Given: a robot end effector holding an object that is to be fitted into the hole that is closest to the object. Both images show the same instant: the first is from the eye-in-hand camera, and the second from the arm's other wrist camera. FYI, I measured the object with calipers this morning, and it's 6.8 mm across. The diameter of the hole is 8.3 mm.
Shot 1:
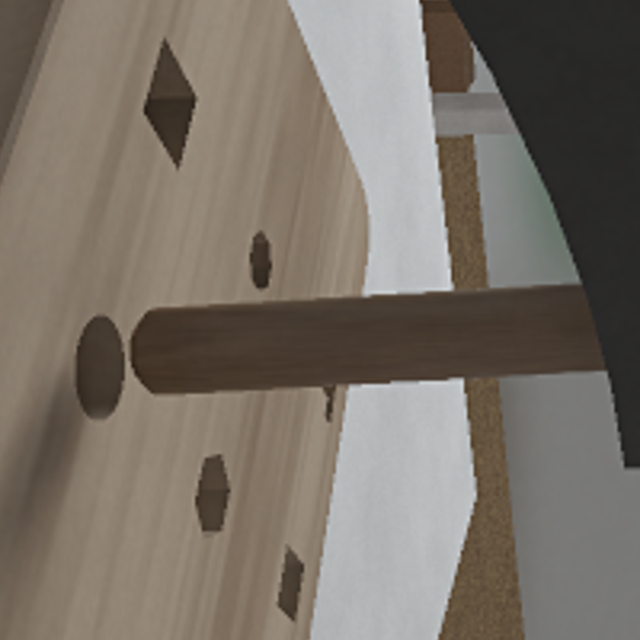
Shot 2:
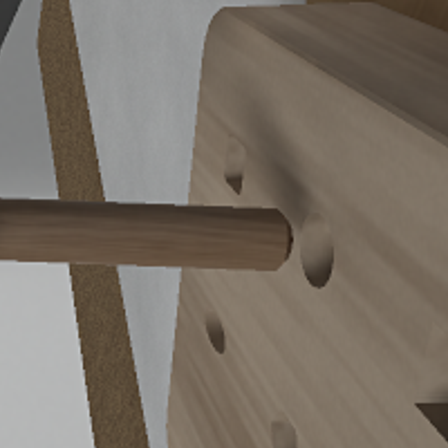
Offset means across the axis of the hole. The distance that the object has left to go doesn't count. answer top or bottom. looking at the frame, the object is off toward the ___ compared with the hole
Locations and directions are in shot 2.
top

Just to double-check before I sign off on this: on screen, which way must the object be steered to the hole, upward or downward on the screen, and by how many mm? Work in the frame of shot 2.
Downward, 1.2 mm

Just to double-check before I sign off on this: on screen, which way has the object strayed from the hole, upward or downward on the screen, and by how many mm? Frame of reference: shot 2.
Upward, 1.2 mm

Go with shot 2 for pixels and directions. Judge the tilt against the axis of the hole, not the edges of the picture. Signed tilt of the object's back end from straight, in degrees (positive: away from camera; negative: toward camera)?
-2°

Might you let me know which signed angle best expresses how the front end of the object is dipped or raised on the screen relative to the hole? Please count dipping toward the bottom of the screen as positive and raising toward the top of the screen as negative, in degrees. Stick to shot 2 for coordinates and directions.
+4°

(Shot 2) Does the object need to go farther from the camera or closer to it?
Farther from the camera, by 1.1 mm.

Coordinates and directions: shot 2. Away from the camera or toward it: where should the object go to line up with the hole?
Away from it

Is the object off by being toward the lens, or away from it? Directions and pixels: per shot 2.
Toward the lens, 1.1 mm.
